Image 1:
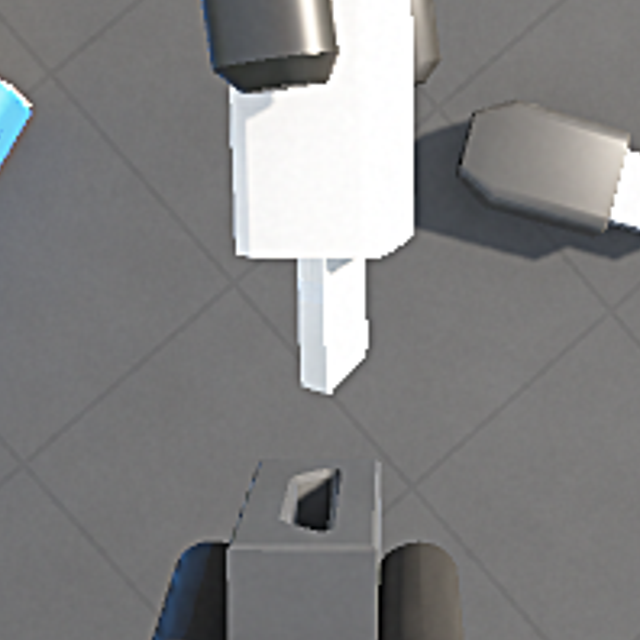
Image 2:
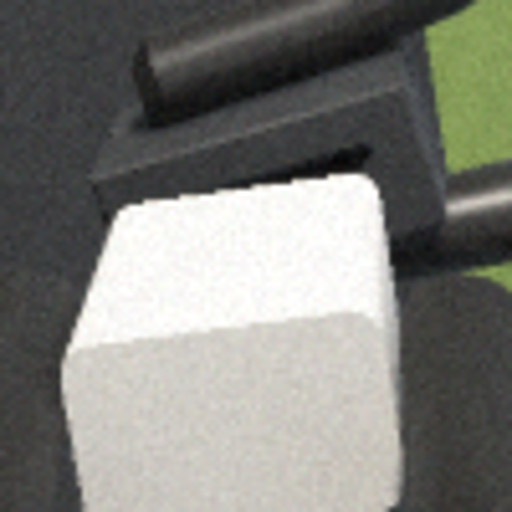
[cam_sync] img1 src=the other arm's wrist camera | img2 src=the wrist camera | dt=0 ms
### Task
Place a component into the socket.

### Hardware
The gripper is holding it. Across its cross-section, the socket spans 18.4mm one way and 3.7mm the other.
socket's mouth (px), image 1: [311, 497]
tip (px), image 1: [332, 372]
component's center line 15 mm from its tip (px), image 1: [329, 207]
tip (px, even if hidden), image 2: [263, 221]
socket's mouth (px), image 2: [267, 201]
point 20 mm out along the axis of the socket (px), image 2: [252, 283]
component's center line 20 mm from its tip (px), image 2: [249, 317]
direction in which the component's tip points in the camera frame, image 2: [0.03, -0.21, 0.98]
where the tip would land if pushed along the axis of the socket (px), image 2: [272, 175]
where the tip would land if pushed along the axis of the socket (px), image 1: [332, 500]
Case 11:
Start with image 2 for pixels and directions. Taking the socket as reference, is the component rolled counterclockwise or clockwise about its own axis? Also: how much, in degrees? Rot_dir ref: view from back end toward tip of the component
9 degrees clockwise
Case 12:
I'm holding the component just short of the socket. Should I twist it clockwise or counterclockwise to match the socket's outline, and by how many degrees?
Counterclockwise, 9 degrees.
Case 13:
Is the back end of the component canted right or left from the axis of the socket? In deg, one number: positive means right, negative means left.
1
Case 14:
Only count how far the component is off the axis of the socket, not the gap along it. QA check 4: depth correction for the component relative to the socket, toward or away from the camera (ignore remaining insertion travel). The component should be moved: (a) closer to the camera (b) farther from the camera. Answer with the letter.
b
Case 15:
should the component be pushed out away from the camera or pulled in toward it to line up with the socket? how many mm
pushed out away from the camera, 2 mm
